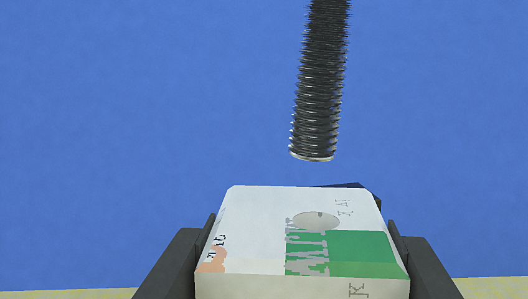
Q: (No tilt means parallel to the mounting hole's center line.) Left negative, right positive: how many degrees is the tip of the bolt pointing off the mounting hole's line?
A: -5.0°

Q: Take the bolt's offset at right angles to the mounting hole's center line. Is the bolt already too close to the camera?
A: Yes

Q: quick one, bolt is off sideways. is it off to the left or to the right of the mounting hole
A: to the left
